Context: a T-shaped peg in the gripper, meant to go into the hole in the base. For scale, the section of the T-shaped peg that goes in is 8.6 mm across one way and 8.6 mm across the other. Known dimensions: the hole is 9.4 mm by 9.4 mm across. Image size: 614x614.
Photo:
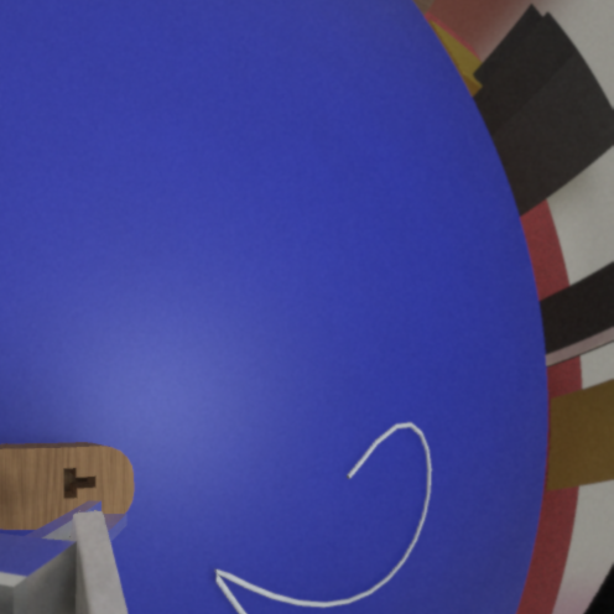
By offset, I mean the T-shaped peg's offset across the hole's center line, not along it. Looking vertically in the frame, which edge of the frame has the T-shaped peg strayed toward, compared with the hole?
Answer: The bottom edge
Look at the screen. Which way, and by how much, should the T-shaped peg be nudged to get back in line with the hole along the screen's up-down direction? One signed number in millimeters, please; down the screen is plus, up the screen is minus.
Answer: -3.4 mm
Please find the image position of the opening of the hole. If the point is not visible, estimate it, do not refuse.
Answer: (79, 482)
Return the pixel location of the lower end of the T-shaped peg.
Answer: (107, 519)
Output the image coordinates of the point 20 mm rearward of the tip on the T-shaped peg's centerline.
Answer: (77, 543)
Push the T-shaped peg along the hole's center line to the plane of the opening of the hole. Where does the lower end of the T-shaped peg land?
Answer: (79, 493)
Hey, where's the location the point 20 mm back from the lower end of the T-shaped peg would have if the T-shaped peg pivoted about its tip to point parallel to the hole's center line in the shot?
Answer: (133, 542)
